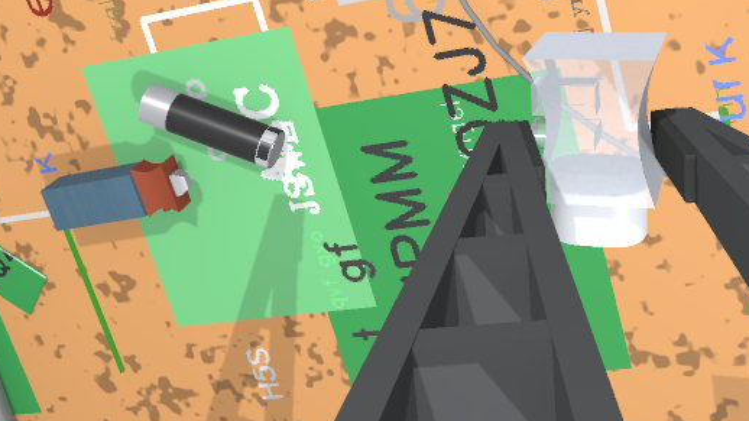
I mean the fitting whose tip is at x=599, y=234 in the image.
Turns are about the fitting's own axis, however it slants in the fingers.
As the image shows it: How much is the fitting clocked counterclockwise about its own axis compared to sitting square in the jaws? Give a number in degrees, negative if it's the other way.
-17
